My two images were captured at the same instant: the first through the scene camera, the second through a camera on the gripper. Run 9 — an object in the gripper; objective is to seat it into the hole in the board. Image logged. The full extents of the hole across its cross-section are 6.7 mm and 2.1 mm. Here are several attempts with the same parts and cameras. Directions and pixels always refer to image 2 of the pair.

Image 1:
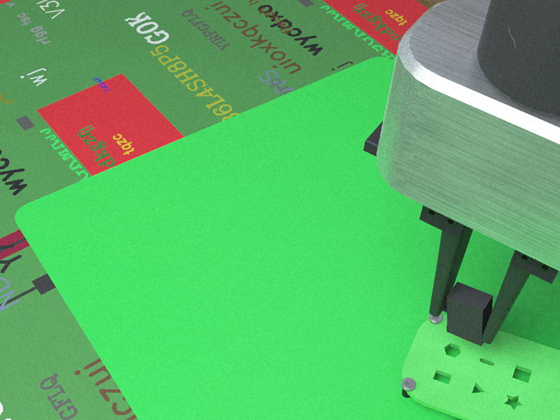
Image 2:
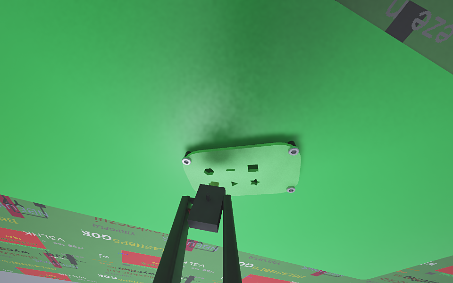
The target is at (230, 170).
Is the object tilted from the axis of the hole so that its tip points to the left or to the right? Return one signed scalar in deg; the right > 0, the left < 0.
7

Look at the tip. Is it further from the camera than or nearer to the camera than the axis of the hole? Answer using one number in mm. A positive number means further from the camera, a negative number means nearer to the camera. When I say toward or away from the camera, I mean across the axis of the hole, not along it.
2.2

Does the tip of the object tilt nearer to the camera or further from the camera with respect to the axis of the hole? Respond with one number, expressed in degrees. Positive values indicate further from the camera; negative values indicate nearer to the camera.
-1
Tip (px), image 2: (215, 182)
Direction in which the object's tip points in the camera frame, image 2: [0.18, -0.63, 0.76]

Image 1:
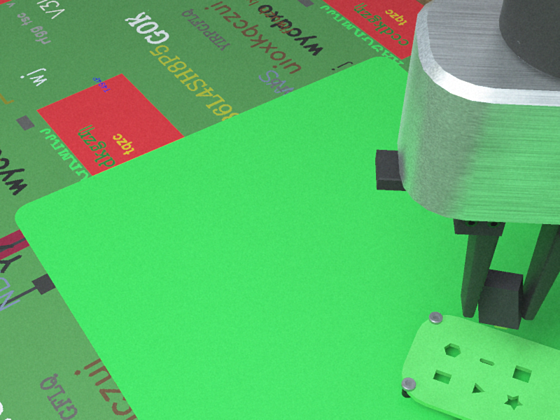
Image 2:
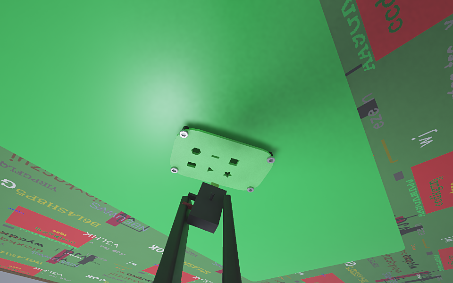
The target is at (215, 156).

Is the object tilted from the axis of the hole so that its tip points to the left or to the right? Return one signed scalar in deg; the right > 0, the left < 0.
10

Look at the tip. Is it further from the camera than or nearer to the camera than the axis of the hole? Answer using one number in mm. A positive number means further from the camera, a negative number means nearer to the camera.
0.5

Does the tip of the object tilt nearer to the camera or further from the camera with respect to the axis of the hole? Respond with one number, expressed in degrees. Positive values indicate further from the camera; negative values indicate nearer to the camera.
3
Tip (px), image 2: (215, 183)
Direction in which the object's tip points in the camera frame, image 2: [0.19, -0.53, 0.83]

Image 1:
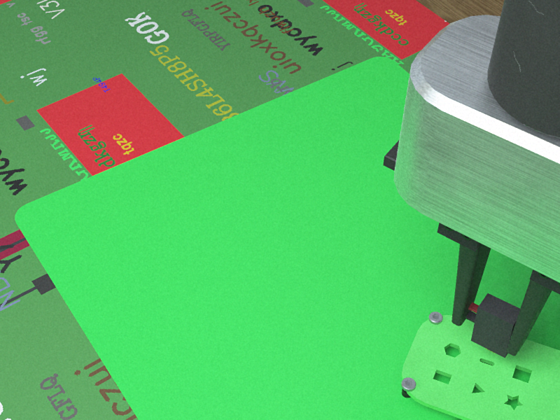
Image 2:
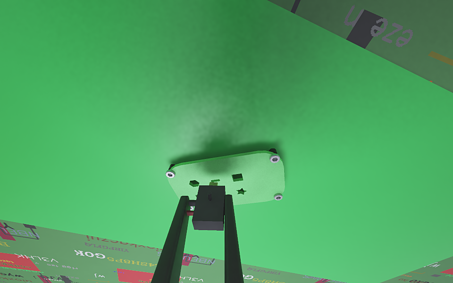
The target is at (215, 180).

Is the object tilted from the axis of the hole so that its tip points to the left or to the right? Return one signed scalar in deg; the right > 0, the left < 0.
1

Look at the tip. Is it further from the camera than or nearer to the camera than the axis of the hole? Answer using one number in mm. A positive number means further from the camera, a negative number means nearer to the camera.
-3.1

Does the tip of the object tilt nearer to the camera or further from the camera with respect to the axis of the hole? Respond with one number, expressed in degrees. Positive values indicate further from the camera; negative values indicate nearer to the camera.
0
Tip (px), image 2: (213, 182)
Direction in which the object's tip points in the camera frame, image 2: [0.04, -0.59, 0.80]

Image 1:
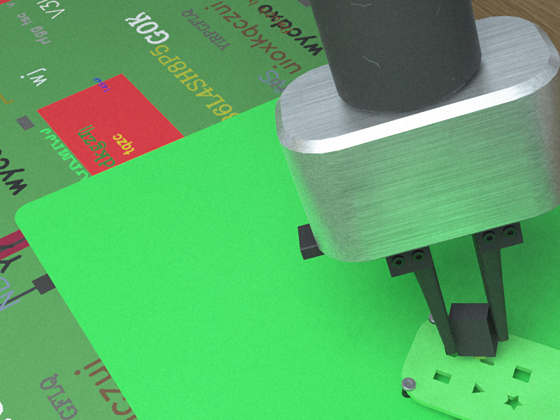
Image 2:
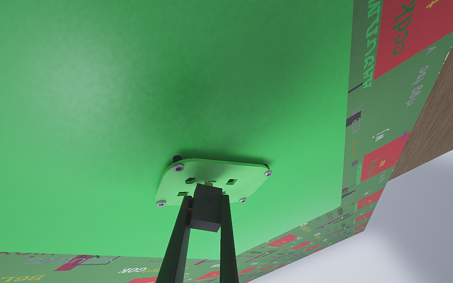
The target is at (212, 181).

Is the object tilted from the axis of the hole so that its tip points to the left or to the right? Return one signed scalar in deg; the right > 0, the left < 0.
15

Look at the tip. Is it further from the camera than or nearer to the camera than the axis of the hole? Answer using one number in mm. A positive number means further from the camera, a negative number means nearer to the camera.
-1.8

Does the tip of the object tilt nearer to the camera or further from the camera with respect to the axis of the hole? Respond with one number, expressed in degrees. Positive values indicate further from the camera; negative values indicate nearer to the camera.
12
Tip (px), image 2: (208, 182)
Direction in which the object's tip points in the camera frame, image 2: [-0.01, -0.59, 0.81]
